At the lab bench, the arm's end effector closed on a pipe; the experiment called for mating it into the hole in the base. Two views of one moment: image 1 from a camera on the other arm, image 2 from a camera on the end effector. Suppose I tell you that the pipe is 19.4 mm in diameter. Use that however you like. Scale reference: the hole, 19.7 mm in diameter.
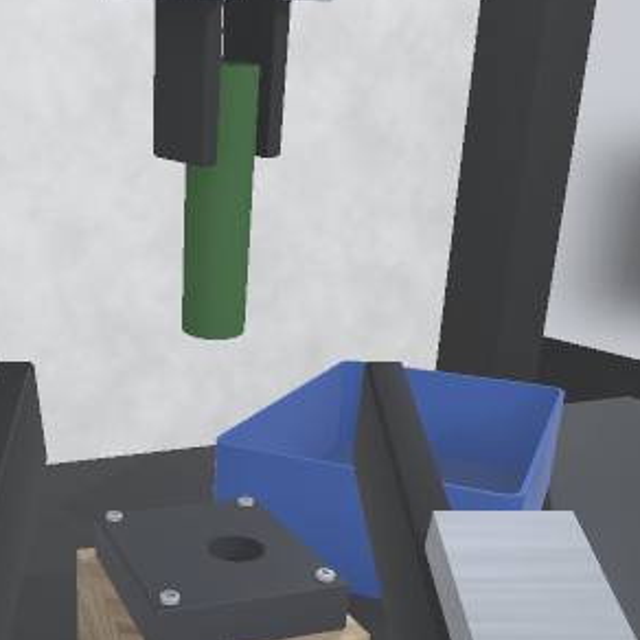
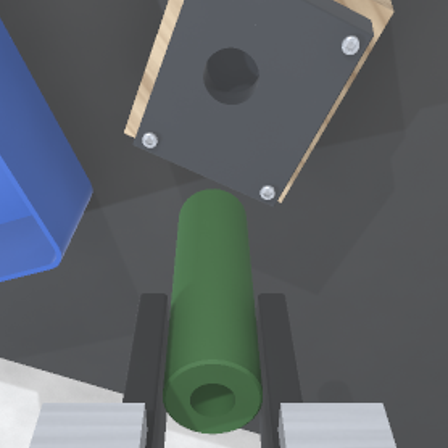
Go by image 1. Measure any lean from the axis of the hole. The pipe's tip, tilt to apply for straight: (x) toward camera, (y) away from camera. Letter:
x
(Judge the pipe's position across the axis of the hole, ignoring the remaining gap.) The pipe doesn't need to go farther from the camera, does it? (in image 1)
No, it doesn't.
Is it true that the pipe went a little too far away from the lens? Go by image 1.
Yes
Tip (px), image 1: [213, 328]
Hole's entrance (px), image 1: [235, 548]
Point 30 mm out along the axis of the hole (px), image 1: [240, 461]
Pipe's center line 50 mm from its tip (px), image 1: [219, 161]
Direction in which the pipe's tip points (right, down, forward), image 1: [-0.03, 0.89, 0.46]
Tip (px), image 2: [212, 220]
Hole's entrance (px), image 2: [231, 77]
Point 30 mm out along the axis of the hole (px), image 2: [222, 115]
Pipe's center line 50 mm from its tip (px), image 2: [212, 323]
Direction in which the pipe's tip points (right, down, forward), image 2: [0.00, -0.62, 0.78]
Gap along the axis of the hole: 70 mm
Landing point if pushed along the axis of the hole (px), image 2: [234, 113]
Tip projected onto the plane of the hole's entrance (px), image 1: [204, 537]
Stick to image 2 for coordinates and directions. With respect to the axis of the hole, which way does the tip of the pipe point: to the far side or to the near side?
Far side
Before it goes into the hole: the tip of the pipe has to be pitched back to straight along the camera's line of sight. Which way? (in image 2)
Toward the lens
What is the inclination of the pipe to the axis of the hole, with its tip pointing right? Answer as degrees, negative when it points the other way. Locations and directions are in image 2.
-5
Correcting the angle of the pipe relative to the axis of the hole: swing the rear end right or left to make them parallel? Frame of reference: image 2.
Left
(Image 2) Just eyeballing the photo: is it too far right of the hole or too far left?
It's too far right.
